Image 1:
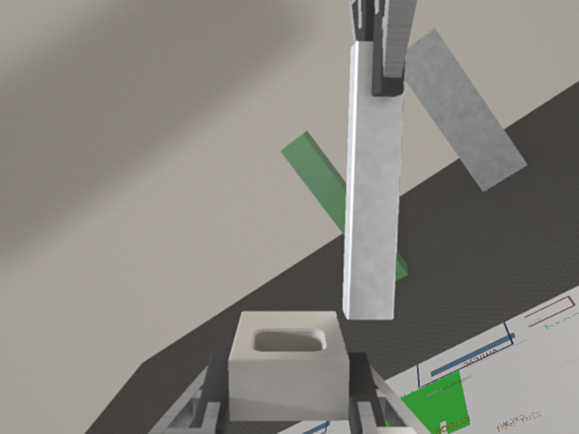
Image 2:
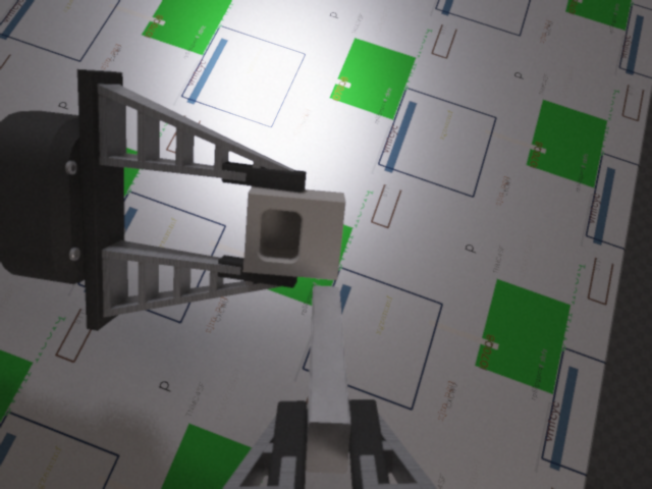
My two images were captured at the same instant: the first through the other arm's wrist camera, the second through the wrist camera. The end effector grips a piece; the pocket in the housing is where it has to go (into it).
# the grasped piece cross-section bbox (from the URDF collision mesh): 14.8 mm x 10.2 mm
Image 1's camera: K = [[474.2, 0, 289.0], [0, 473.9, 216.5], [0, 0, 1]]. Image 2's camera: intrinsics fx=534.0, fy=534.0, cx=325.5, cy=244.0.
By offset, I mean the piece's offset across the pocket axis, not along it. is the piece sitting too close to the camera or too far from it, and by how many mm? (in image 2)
too far from the camera, 25.9 mm
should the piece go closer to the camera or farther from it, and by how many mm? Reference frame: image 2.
closer to the camera, 25.9 mm
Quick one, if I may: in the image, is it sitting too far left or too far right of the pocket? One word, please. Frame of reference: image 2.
right
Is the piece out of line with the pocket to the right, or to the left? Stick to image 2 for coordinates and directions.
right
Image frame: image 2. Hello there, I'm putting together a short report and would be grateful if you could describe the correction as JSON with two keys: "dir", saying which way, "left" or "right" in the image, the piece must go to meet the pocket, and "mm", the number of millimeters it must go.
{"dir": "left", "mm": 19.2}
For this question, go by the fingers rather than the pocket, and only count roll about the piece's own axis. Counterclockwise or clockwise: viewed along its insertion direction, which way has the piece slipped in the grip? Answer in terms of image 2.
It has slipped clockwise in the grip.
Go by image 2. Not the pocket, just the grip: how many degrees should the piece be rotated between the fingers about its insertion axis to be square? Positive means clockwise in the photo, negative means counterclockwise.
-4°
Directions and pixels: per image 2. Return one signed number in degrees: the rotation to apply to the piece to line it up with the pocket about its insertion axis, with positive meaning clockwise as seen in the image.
2
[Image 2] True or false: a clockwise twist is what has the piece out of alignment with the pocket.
False
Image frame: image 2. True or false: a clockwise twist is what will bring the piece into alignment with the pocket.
True
